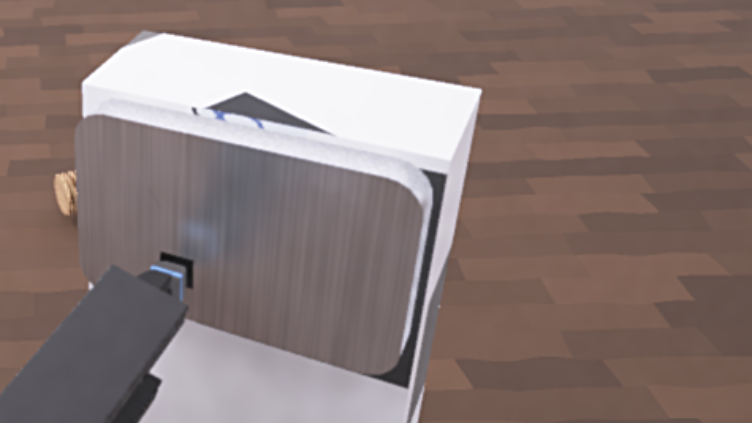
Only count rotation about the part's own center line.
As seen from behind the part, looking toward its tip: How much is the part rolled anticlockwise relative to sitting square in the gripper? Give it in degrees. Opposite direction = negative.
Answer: 14

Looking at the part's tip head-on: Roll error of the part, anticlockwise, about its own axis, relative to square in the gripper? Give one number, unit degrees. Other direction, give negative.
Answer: -14
